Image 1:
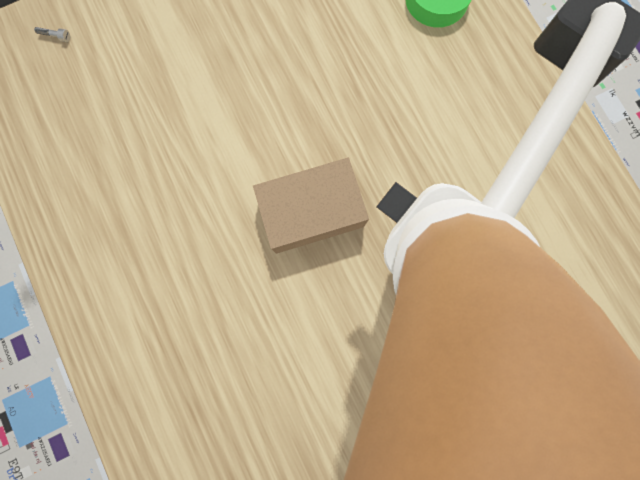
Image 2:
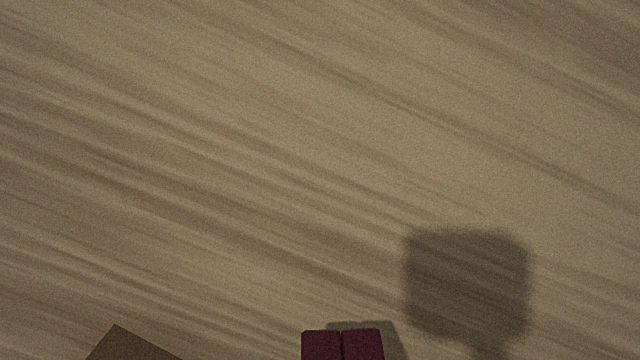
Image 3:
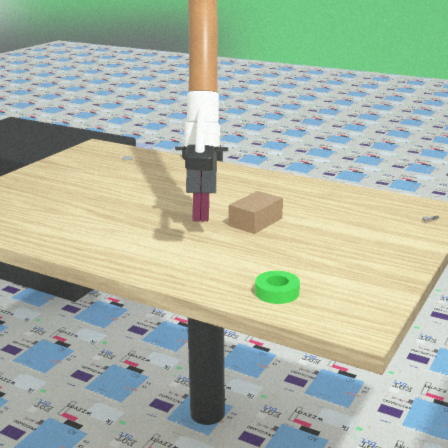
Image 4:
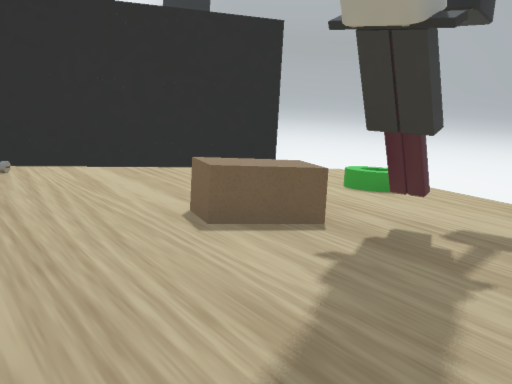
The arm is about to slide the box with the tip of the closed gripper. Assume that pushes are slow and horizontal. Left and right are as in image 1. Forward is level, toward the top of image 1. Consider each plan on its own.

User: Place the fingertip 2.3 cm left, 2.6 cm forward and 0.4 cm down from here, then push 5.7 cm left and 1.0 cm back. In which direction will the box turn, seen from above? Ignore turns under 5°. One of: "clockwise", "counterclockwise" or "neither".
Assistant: neither

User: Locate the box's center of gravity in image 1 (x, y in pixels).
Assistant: (311, 207)

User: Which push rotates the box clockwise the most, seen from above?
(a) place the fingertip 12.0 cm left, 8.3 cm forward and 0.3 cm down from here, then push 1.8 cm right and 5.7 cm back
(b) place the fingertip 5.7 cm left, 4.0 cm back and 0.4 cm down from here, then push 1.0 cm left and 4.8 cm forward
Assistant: (a)

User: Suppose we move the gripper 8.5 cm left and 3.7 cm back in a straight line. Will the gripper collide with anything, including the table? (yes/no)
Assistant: no
